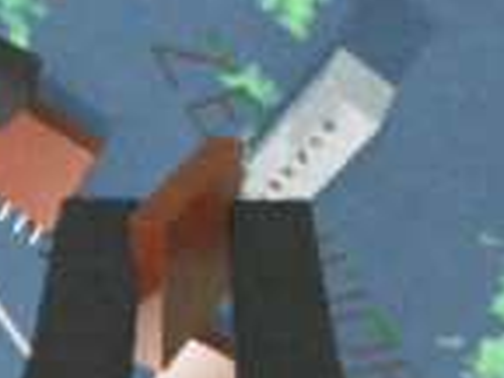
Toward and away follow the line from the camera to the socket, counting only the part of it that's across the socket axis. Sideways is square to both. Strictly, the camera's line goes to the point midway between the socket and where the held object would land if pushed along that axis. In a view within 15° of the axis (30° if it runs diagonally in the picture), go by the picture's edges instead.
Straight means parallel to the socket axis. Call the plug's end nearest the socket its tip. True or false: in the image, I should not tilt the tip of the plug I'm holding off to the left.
False

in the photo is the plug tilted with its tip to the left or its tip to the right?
right

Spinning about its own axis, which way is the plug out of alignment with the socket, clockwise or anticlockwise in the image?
It's out anticlockwise.

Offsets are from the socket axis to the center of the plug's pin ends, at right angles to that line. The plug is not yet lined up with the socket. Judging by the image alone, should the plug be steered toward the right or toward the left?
Toward the right
